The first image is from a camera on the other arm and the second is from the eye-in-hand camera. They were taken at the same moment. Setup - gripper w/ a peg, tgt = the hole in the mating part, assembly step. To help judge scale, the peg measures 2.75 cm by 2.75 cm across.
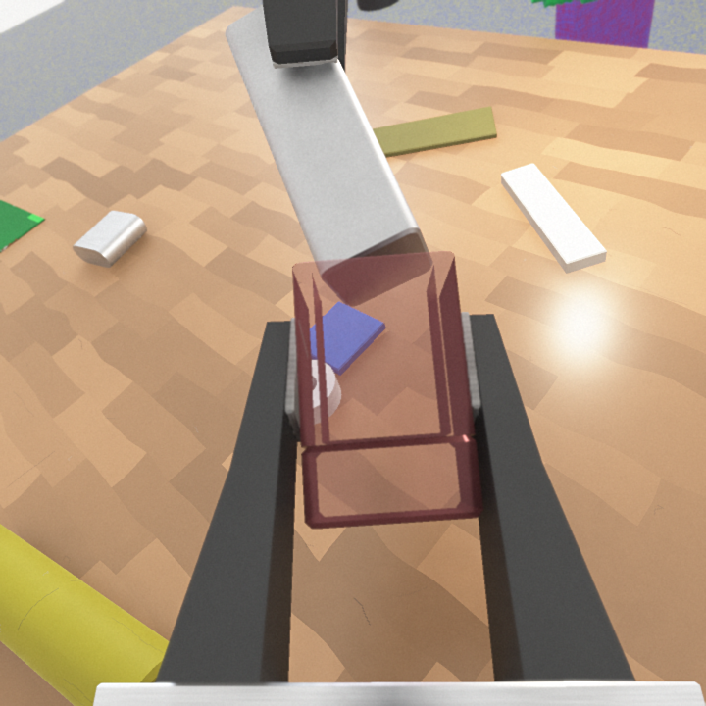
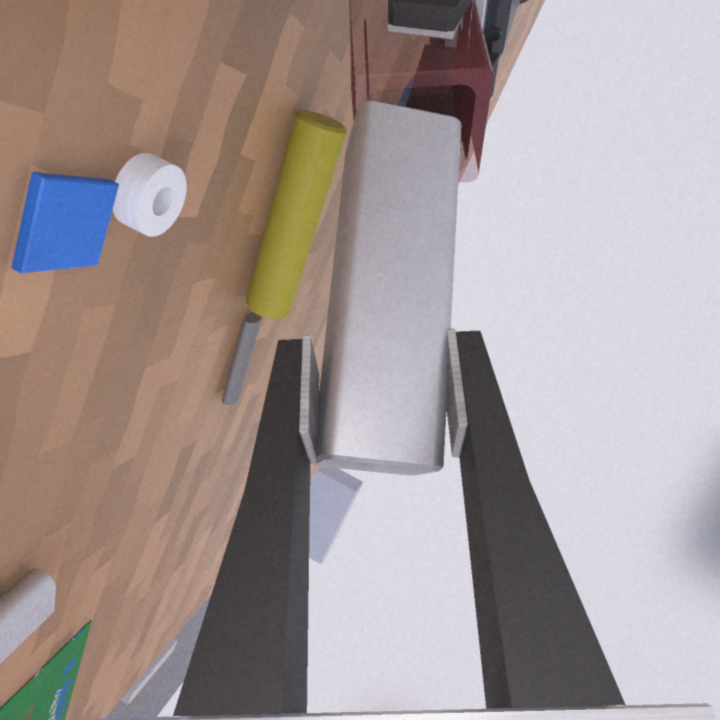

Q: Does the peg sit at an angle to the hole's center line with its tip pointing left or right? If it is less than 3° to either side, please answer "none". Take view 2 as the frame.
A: Right
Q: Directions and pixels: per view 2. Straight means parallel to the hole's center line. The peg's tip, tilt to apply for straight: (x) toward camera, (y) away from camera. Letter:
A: y
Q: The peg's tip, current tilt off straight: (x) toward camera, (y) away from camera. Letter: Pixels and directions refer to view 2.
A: x
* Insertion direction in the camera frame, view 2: [-0.02, -0.85, 0.53]
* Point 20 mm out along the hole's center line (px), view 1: (367, 210)
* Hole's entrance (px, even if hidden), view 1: (373, 283)
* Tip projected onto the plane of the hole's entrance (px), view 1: (382, 289)
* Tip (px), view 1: (381, 272)
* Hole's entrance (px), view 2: (419, 134)
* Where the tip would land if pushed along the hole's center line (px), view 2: (399, 128)
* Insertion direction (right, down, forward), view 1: [0.07, 0.98, -0.21]
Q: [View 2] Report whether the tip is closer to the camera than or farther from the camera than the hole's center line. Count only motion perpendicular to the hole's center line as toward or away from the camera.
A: Closer
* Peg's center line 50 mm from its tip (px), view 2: (386, 310)
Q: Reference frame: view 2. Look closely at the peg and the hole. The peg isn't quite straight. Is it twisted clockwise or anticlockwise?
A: clockwise
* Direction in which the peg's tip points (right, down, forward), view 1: [0.35, 0.88, -0.33]
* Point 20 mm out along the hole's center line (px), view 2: (425, 183)
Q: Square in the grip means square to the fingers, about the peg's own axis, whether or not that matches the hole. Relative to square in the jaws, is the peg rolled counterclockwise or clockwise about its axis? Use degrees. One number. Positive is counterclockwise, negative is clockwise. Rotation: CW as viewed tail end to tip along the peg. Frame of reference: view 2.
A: -13
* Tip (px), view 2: (400, 138)
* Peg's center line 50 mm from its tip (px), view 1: (319, 131)
